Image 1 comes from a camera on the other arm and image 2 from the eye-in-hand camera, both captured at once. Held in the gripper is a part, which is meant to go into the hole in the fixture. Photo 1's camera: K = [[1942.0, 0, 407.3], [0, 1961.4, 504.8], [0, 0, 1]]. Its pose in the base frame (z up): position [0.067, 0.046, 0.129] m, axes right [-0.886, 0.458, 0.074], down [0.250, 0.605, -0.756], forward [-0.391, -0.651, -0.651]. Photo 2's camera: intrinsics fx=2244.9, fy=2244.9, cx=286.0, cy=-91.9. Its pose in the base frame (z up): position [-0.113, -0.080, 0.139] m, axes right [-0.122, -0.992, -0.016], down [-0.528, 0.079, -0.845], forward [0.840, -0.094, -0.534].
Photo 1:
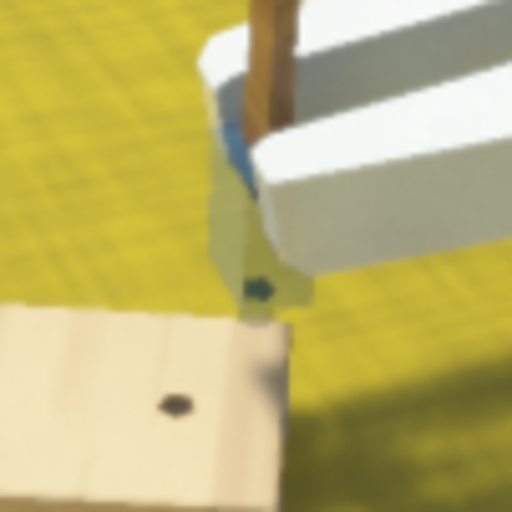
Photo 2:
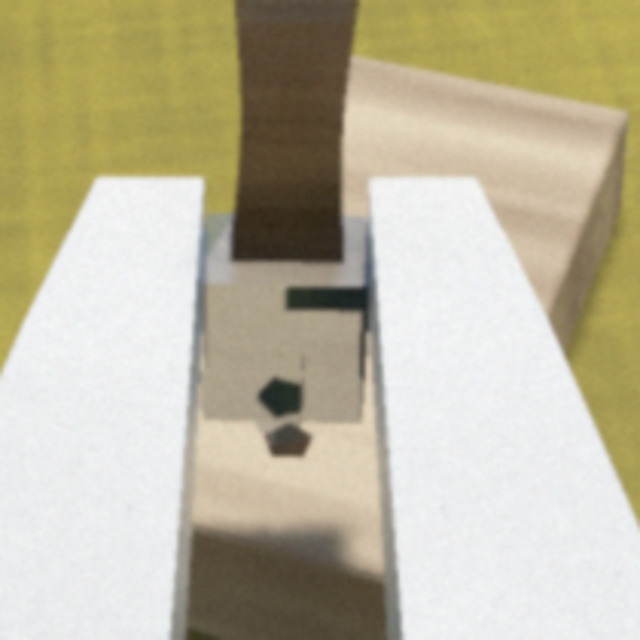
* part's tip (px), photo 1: (256, 319)
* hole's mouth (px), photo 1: (177, 405)
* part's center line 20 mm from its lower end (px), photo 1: (267, 127)
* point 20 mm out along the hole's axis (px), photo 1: (176, 229)
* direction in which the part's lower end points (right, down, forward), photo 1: [-0.10, 0.79, 0.61]
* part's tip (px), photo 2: (281, 429)
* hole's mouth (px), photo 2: (288, 441)
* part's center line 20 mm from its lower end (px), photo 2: (288, 223)
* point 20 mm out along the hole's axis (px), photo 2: (283, 243)
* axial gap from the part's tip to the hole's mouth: 9 mm
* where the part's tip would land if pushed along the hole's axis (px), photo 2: (283, 517)
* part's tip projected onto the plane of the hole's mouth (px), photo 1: (254, 395)

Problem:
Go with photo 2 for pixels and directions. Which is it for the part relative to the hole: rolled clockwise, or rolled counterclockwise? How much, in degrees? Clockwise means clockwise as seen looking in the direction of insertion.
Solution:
21 degrees counterclockwise

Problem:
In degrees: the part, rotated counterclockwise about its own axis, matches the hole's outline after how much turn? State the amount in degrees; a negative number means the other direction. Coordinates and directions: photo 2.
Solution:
-21

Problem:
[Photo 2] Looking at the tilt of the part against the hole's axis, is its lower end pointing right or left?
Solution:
left

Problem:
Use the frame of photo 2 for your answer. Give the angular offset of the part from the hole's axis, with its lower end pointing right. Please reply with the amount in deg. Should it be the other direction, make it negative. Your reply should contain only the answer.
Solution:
-2

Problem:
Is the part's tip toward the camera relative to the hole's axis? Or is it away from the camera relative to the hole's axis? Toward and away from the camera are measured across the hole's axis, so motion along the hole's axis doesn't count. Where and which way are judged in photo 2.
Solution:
toward

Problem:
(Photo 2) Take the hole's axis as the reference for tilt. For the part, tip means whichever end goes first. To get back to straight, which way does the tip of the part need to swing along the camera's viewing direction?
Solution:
Toward the camera

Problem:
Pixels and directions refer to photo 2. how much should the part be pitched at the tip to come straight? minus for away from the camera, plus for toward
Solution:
+2°

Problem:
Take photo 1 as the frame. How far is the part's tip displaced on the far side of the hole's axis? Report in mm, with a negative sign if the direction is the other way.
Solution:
2

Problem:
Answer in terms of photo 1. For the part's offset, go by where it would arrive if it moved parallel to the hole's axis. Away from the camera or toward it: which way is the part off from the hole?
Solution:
away
